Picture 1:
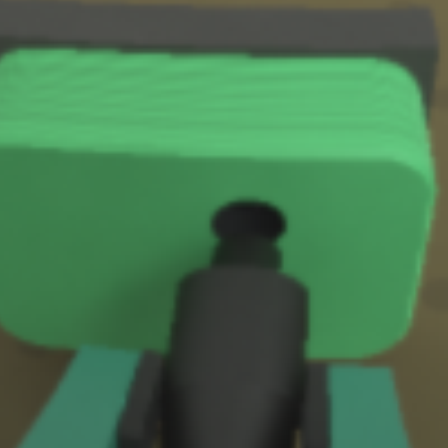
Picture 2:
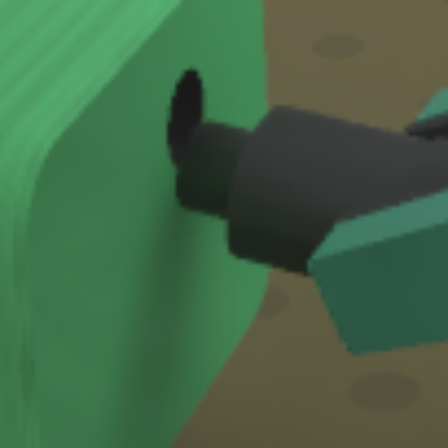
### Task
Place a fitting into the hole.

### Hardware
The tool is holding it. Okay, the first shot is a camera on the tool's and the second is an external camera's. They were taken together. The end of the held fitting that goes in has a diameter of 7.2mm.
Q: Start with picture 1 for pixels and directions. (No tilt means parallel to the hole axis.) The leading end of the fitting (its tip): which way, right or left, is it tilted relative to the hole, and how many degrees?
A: Right, 3°
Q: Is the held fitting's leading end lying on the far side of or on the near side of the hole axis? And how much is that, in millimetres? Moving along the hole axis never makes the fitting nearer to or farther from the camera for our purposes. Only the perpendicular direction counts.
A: far side, 3.8 mm
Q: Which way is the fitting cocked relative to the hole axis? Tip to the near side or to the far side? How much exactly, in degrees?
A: near side, 6°
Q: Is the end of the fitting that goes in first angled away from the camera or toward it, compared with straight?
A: toward
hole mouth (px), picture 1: [248, 224]
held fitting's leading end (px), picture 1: [247, 251]
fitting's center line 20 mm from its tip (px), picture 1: [230, 417]
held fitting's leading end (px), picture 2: [193, 163]
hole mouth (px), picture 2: [186, 118]
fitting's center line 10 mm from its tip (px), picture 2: [310, 193]
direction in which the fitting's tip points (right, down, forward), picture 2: [-0.93, -0.17, 0.33]
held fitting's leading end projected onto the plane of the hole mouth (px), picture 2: [188, 162]
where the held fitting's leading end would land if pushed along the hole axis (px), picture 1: [247, 248]
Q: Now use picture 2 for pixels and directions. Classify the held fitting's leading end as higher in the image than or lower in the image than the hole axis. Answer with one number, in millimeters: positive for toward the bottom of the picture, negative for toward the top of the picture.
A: +3.4
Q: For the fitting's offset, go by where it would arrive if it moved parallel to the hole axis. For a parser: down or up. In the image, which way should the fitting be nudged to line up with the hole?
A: up
